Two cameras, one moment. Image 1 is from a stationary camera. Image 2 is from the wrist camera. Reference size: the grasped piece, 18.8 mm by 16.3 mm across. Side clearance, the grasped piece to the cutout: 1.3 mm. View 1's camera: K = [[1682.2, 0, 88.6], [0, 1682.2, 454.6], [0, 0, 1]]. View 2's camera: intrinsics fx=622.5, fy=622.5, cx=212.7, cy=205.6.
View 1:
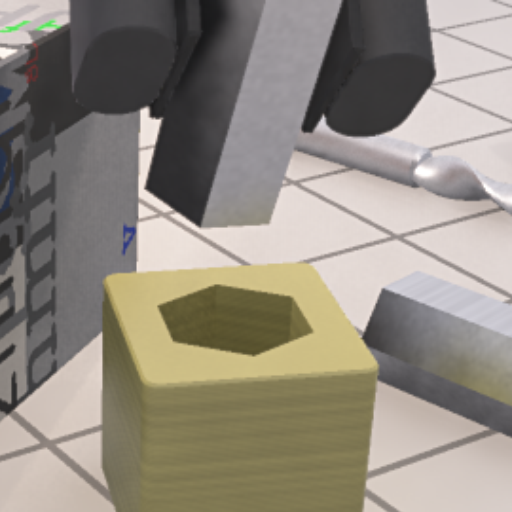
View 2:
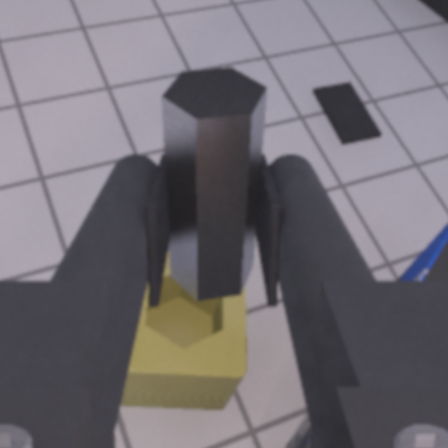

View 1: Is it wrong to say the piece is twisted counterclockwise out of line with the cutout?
Yes
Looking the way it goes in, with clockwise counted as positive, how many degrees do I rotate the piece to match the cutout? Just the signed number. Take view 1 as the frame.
-20
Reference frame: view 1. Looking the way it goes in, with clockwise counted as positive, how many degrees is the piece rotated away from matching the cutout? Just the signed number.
+20
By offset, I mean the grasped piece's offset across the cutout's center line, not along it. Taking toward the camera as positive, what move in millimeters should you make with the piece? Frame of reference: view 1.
-1.4 mm
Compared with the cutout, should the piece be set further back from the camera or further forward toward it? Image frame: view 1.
Further back
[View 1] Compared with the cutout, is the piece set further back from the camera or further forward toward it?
Further forward
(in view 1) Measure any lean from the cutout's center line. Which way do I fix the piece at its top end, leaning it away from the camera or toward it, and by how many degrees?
Away from the camera, 14°
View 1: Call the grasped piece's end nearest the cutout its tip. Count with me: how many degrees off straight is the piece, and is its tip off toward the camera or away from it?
14 degrees, away from the camera.
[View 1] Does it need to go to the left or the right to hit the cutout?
right
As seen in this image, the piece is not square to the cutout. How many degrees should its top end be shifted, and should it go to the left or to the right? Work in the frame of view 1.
11 degrees, to the left
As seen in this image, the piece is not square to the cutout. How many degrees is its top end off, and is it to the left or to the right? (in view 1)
11 degrees, to the right
